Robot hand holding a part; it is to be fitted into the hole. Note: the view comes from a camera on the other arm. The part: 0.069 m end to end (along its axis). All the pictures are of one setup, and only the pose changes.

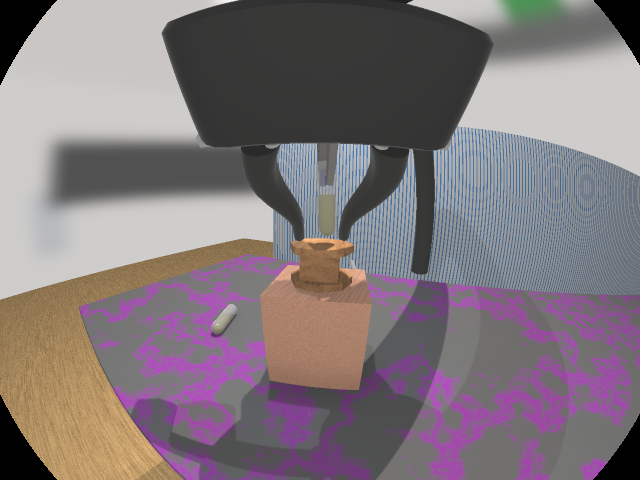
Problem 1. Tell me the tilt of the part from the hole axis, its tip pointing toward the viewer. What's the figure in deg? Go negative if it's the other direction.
0

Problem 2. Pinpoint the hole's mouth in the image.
(325,244)

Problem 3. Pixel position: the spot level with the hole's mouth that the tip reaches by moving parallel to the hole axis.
(327,244)

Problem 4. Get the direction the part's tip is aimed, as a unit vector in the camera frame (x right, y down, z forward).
[0.02, 0.99, 0.17]

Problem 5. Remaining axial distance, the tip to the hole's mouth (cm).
0.8 cm

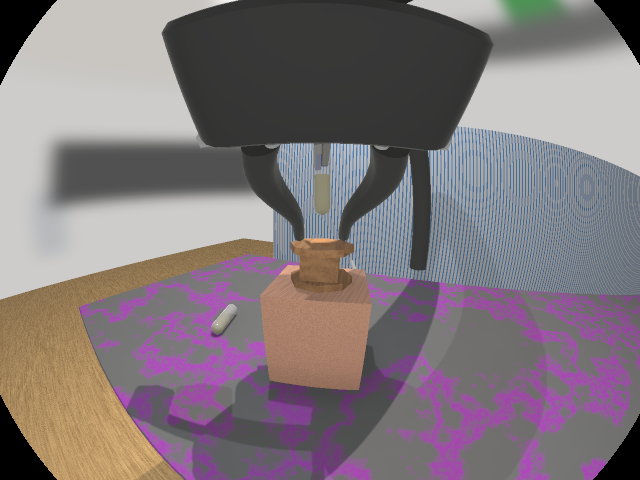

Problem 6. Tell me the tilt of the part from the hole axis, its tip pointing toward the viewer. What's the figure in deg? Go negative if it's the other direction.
9

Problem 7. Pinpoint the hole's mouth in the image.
(325,244)

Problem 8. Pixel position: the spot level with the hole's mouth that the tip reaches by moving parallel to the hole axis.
(321,242)

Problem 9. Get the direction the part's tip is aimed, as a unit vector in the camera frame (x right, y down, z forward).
[0.01, 1.00, 0.02]

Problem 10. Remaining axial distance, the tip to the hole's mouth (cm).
2.7 cm

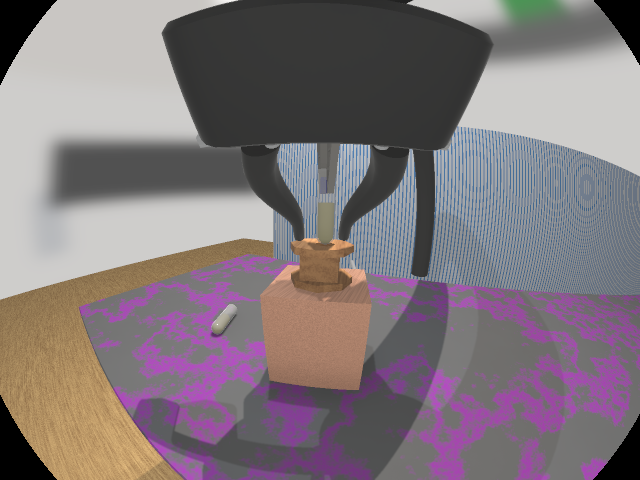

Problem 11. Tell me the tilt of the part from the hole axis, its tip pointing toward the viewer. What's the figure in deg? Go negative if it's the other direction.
0

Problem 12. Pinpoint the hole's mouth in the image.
(325,244)

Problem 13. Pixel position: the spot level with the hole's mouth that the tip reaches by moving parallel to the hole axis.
(325,244)

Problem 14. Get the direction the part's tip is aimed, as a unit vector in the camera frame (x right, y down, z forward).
[-0.03, 0.98, 0.18]

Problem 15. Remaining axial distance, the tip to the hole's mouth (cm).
0.0 cm

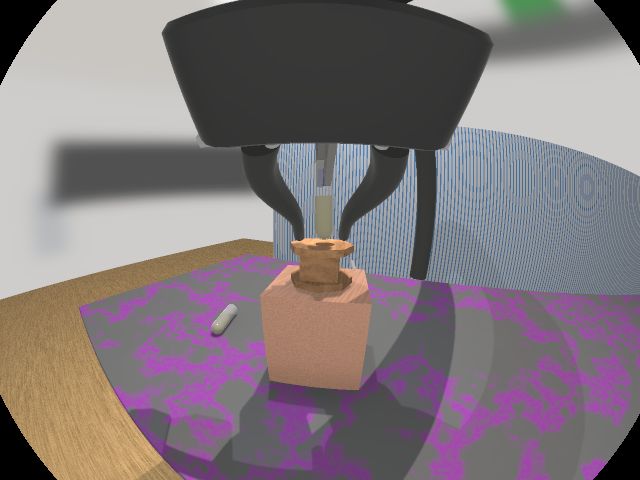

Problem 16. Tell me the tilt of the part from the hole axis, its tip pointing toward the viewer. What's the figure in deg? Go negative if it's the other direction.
0

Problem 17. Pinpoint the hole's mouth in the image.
(325,244)

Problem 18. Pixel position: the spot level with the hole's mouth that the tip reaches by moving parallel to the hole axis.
(323,246)

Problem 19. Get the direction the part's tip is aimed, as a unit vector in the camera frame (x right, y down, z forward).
[0.01, 0.98, 0.18]

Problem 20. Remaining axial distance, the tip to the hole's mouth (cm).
0.6 cm

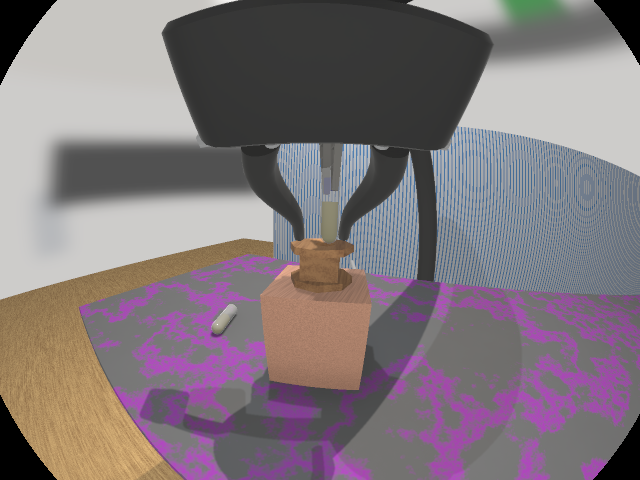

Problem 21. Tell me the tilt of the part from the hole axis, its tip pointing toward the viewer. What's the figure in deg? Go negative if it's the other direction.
0

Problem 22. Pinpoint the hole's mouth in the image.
(325,244)

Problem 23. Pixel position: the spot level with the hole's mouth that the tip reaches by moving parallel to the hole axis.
(328,244)

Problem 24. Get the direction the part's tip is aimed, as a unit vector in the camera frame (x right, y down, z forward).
[-0.03, 0.98, 0.18]

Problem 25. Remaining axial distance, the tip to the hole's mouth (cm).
0.1 cm

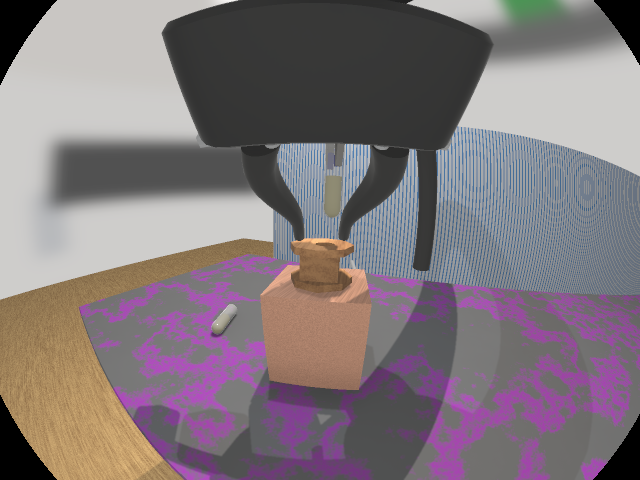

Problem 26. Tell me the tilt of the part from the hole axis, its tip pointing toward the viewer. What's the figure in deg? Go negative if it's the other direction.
0

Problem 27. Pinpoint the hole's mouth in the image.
(325,244)

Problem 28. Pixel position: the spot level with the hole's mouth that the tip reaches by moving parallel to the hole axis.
(330,244)

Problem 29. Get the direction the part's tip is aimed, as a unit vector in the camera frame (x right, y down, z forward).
[-0.05, 0.98, 0.17]

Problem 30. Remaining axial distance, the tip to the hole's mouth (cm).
2.5 cm

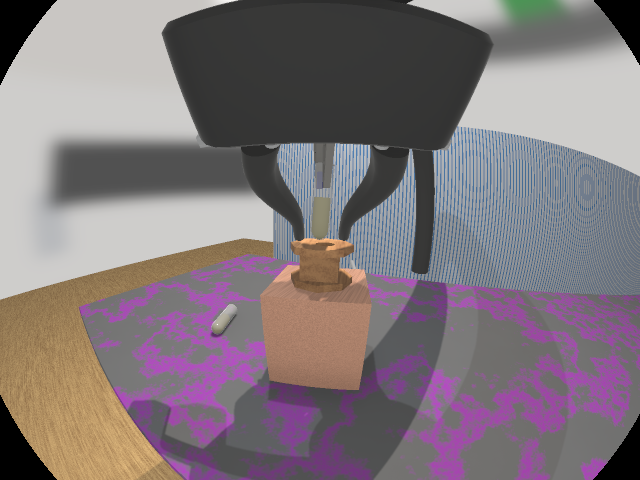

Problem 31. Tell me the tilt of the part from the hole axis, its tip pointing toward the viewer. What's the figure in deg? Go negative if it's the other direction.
1

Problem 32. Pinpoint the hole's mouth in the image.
(325,244)

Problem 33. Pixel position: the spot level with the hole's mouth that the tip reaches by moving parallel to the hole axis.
(318,244)

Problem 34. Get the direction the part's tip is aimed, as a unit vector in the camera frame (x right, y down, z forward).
[-0.08, 0.98, 0.15]

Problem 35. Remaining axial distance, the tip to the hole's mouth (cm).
0.5 cm
